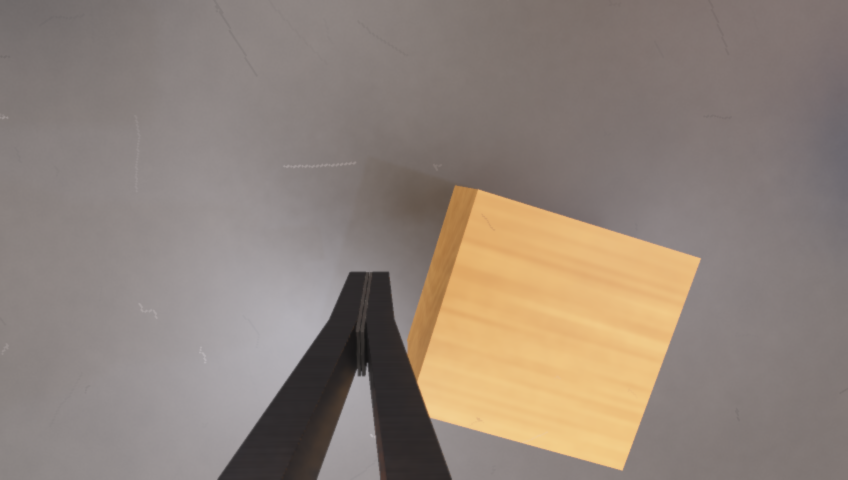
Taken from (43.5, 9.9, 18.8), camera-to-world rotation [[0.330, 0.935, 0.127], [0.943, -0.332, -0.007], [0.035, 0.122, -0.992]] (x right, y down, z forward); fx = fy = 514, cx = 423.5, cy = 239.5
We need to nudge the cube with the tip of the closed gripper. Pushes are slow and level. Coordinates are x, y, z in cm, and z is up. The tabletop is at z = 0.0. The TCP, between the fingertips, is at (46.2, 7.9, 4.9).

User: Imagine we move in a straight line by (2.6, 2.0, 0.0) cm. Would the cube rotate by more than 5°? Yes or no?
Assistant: Yes

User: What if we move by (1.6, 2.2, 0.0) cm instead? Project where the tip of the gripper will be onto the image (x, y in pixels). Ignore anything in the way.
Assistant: (463, 317)

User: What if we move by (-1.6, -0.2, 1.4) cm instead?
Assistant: (334, 245)

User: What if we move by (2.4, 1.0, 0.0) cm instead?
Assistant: (434, 358)
